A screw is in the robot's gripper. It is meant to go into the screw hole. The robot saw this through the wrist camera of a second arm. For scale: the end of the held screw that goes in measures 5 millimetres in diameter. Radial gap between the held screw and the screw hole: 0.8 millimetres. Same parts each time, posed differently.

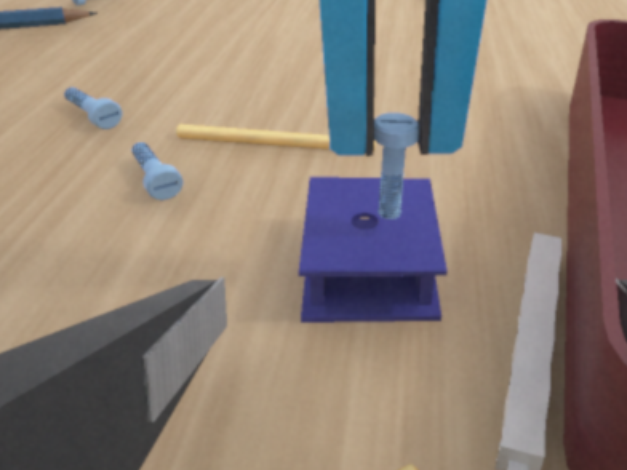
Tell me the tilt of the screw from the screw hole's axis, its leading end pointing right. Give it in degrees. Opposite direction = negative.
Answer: -1
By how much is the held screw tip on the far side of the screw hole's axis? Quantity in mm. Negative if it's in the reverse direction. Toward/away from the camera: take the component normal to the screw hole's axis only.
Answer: -3.6
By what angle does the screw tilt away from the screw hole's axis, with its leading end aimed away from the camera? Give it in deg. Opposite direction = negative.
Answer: -1
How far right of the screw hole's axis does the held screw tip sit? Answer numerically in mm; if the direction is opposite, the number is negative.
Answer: 5.4
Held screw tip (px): [389, 213]
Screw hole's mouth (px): [364, 221]
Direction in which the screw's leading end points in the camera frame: [-0.09, 0.85, 0.52]
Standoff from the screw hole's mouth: 5.0 mm

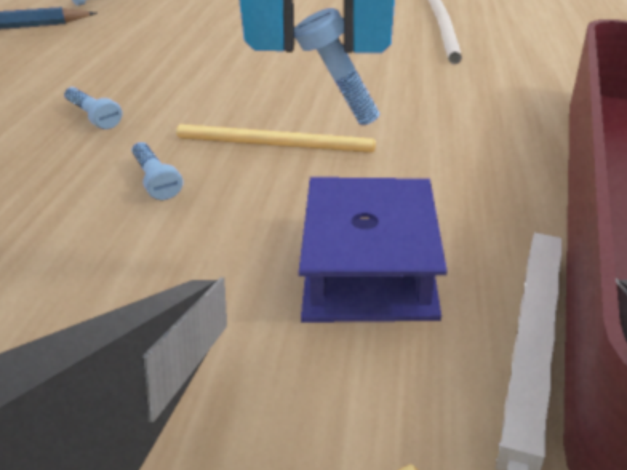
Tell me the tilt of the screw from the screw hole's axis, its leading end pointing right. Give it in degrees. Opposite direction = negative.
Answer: 28
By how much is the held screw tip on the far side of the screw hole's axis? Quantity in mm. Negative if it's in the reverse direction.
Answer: -2.4
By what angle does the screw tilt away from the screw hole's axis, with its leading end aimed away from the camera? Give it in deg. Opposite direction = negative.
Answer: 2
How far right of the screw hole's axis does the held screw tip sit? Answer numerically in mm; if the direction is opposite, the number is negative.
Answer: 0.3
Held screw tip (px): [369, 118]
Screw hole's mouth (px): [364, 221]
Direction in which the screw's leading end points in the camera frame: [0.39, 0.74, 0.55]
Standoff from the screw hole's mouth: 27.7 mm

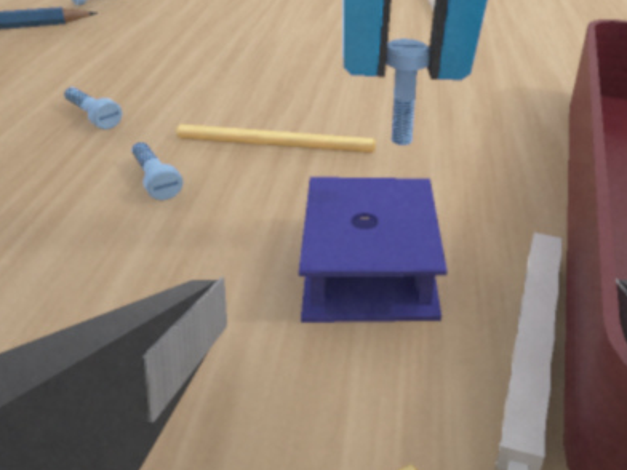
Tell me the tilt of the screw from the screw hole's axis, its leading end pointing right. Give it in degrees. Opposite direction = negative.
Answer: 0
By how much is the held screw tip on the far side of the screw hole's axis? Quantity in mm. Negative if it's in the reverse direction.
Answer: 9.0
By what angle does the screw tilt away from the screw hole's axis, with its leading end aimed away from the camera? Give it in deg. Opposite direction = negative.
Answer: 0
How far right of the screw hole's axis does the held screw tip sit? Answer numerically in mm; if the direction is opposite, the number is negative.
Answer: 7.6
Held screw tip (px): [401, 140]
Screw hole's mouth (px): [364, 221]
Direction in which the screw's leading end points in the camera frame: [-0.08, 0.84, 0.54]
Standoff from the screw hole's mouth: 16.7 mm

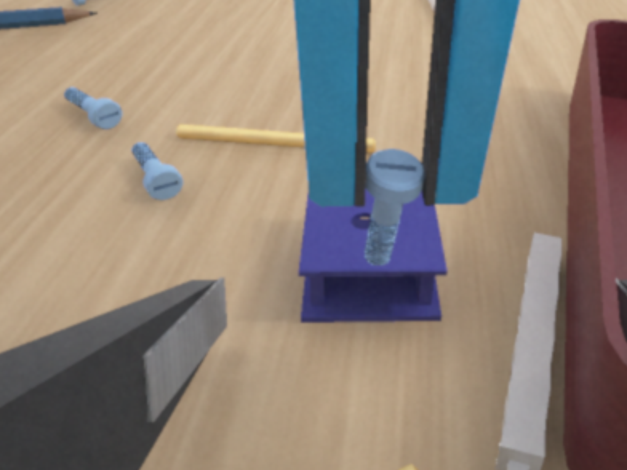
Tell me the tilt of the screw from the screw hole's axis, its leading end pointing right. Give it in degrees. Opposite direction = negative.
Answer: -6
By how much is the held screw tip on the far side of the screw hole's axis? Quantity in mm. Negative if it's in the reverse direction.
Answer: -27.4
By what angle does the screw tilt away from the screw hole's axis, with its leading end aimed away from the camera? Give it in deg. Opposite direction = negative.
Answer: 12
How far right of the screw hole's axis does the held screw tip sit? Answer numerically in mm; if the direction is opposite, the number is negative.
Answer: 2.8
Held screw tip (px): [377, 255]
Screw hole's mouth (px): [364, 221]
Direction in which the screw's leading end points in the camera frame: [-0.19, 0.70, 0.69]
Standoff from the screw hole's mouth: 12.5 mm
